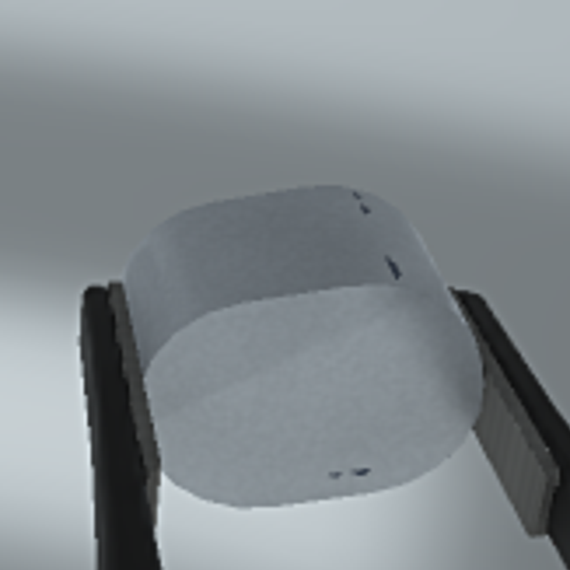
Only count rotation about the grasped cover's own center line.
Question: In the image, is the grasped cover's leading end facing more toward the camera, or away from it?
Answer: away
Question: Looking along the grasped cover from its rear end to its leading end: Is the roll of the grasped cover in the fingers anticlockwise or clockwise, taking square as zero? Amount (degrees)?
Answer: anticlockwise, 12°
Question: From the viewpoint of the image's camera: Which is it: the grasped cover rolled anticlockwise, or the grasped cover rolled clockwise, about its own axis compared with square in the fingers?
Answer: anticlockwise
